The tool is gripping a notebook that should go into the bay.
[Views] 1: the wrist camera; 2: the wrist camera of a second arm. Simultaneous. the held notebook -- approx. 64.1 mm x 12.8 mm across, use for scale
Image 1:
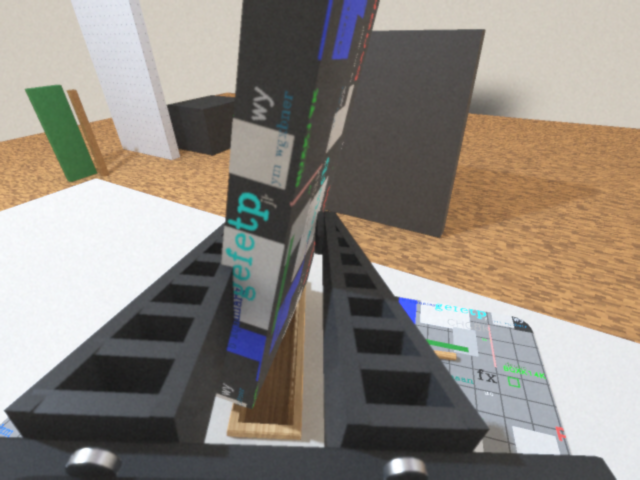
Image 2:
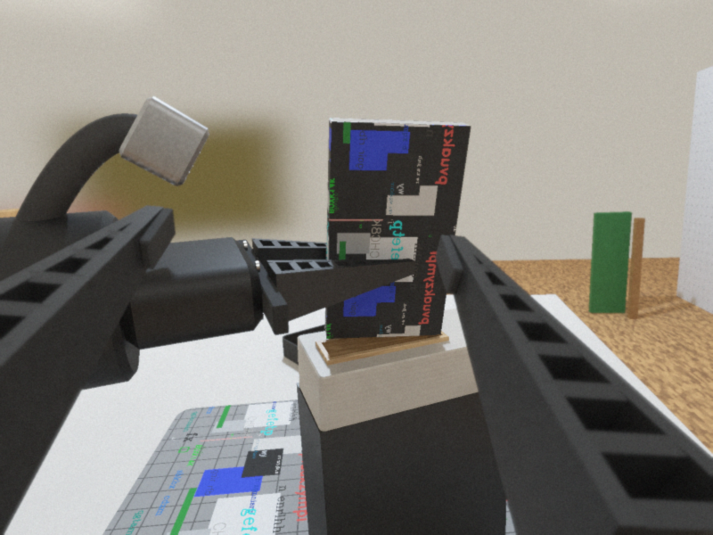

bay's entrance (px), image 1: (276,334)
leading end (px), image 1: (269,325)
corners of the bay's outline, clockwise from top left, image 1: (265,275), (300,279), (293,425), (237,422)
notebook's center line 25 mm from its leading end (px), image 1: (280,273)
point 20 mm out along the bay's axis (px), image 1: (281,294)
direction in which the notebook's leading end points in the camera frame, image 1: [-0.22, 0.82, 0.52]
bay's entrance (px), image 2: (383,338)
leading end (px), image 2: (382,330)
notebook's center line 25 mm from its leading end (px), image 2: (385,291)
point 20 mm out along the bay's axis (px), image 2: (384,306)
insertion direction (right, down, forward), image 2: [-0.01, 0.94, 0.35]
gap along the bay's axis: 3 mm
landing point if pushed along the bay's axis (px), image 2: (382,336)
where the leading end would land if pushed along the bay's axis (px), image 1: (269,332)

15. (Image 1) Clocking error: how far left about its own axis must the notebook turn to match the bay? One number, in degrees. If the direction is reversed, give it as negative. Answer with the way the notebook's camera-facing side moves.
-14

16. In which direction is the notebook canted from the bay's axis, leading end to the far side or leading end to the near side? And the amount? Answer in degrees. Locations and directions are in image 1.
0 deg

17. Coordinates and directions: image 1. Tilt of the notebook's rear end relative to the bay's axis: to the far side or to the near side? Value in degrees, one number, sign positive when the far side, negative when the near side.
0

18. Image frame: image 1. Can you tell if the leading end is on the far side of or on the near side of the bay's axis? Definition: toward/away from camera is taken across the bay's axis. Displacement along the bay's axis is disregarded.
far side

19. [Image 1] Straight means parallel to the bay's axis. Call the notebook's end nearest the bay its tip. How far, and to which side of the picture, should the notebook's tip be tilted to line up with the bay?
4° to the right

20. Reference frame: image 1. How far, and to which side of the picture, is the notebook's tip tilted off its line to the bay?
4° to the left

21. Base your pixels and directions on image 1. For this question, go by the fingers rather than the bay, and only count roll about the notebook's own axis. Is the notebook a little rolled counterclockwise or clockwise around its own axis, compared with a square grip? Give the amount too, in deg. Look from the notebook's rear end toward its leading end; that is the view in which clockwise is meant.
clockwise, 14 deg

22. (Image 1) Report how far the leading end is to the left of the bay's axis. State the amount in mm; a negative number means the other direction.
3

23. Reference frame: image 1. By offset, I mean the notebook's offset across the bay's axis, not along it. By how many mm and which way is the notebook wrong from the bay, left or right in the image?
3 mm left

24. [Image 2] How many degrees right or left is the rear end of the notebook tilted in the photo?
2° right.
